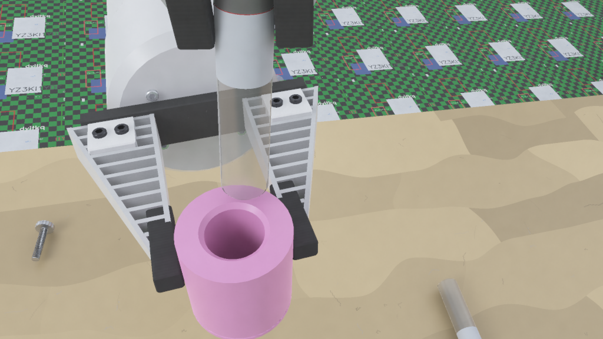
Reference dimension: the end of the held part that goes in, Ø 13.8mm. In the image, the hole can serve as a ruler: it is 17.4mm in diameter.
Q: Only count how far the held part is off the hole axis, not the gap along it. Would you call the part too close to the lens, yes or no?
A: No

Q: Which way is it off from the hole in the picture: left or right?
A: Right

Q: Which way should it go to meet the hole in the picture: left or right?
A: Left

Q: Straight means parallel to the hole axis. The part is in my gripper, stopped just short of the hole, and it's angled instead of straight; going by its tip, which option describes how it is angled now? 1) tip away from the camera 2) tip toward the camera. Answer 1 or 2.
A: 2

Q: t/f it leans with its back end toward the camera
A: false

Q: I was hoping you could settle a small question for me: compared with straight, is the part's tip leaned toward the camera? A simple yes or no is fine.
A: Yes

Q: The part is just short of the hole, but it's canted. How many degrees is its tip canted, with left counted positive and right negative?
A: +4°

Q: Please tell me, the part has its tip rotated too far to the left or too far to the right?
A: Too far to the left.
